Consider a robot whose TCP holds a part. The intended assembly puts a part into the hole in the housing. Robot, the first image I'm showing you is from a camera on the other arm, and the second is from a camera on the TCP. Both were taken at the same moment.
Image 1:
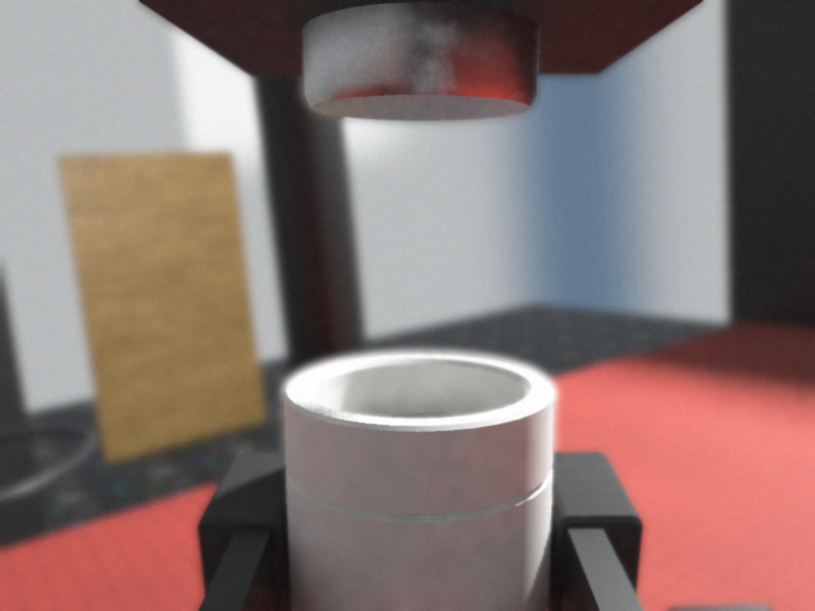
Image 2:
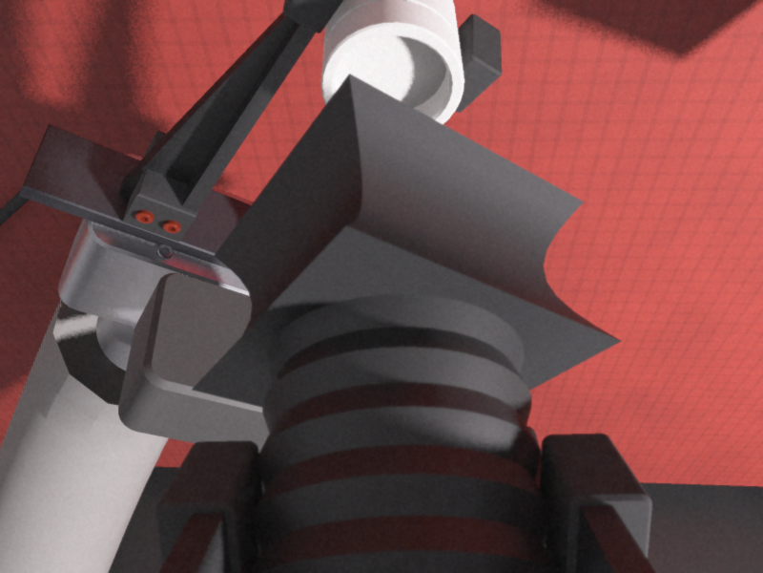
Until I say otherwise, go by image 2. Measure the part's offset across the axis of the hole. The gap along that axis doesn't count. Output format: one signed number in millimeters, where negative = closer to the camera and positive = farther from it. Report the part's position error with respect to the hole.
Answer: 2.2
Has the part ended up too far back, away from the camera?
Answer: Yes
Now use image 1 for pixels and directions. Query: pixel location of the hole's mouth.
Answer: (418, 383)
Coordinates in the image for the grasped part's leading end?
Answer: (420, 110)
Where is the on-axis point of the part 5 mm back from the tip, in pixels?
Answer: (420, 57)
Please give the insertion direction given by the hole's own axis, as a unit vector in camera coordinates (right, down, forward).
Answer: [0.01, 0.99, 0.16]
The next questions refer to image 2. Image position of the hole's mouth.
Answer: (392, 89)
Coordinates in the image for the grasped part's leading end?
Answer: (389, 199)
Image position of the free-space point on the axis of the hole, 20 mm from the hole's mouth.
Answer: (394, 158)
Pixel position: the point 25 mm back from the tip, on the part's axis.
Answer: (393, 318)
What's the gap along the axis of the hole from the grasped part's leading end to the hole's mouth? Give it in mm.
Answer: 28.1 mm
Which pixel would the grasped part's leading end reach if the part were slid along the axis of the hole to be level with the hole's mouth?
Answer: (387, 98)
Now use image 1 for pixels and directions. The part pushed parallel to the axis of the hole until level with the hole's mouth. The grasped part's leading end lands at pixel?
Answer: (422, 389)
